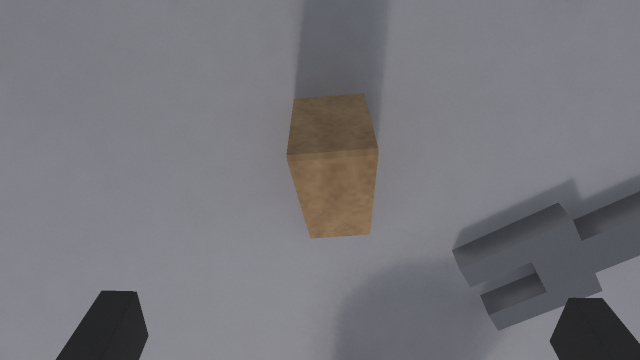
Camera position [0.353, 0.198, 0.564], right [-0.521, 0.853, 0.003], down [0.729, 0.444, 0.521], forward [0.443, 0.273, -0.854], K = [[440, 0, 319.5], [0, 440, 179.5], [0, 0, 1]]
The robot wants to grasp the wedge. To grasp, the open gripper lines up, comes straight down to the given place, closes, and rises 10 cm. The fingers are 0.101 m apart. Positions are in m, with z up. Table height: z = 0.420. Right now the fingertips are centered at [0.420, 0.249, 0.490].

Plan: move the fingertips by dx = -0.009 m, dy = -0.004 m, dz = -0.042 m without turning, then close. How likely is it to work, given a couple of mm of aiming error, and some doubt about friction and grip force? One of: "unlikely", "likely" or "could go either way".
likely

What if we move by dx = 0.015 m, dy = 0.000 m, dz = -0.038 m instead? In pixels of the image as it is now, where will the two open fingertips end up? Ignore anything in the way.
[167, 249] and [471, 255]

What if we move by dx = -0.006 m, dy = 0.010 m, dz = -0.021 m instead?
[209, 255] and [563, 261]

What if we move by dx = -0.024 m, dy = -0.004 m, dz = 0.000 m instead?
[165, 242] and [629, 250]

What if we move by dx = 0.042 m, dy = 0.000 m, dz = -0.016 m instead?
[115, 353] and [434, 357]
